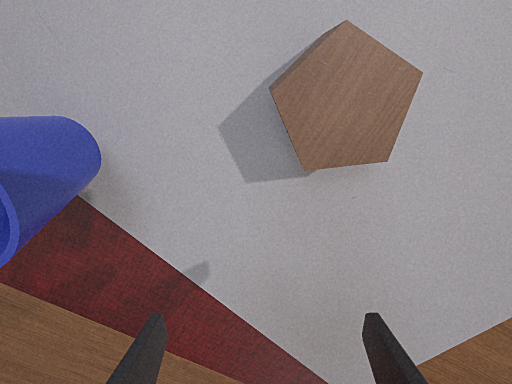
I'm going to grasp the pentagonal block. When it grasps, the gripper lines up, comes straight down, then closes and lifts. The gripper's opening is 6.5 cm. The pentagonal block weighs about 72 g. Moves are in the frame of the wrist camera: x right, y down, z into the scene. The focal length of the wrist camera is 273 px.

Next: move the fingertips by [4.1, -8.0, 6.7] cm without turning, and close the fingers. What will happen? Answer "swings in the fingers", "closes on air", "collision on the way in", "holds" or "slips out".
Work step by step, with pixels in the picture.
Open fingertips: [274, 129] and [388, 127]
Their height above the table: 1.2 cm
Way in: clear.
The fingers overlap it by 3.3 cm from their tips.
Width at the pads: 5.5 cm
Once gripped, the pads press on it about 20° from head-on.
Weight: about 72 g
Center of mass: [333, 102], 1.5 cm horizontally from the middle of where it's gripped
The pads can hold that.
Answer: holds
